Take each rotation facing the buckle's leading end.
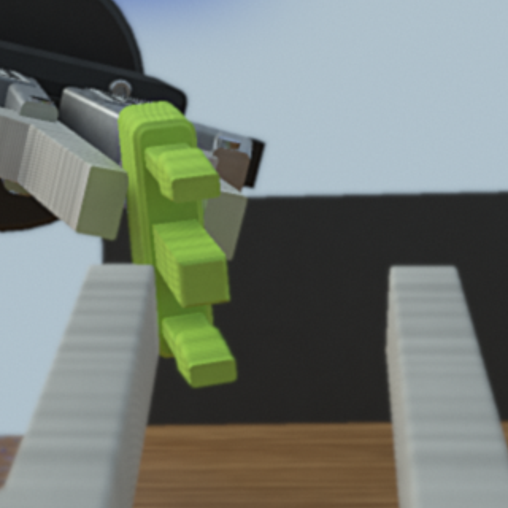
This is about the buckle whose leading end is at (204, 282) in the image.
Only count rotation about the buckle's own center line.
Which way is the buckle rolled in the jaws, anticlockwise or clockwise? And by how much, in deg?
20 degrees anticlockwise
